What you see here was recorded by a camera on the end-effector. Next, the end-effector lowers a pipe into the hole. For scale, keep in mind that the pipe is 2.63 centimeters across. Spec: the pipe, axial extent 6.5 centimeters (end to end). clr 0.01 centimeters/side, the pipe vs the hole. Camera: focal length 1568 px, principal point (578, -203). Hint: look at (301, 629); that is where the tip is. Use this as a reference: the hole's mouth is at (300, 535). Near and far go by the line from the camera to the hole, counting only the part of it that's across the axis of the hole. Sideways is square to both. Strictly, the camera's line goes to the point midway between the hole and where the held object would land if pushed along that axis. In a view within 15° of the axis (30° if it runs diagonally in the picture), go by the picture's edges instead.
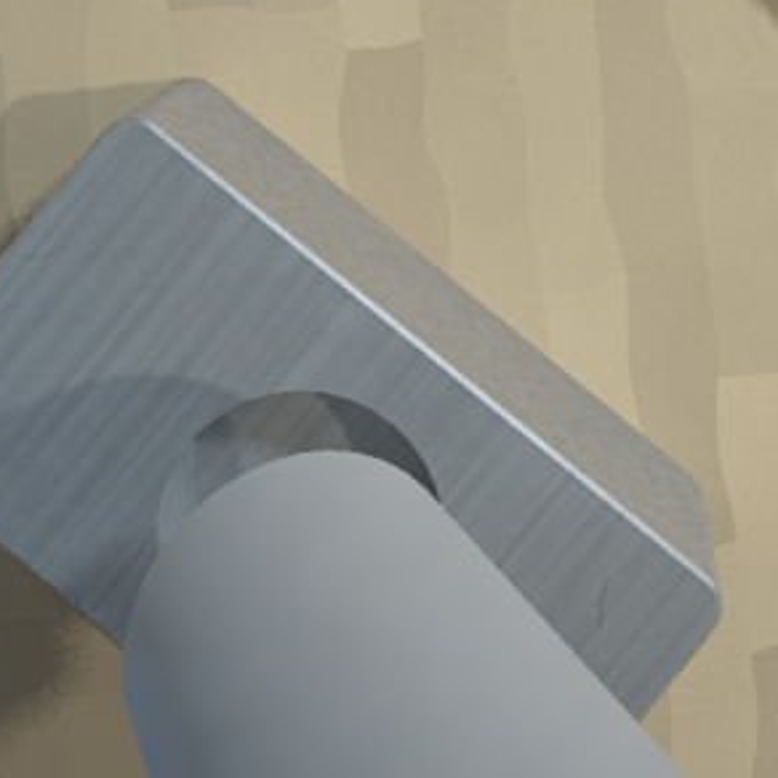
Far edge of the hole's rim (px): (249, 670)
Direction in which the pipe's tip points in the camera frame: [-0.43, 0.02, 0.90]
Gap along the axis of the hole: 26.0 mm
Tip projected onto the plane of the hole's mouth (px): (353, 481)
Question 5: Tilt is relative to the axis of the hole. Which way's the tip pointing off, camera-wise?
Away from the camera.
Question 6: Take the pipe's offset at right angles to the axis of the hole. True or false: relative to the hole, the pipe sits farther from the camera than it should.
False
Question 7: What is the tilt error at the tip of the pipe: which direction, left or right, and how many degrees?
Left, 24°
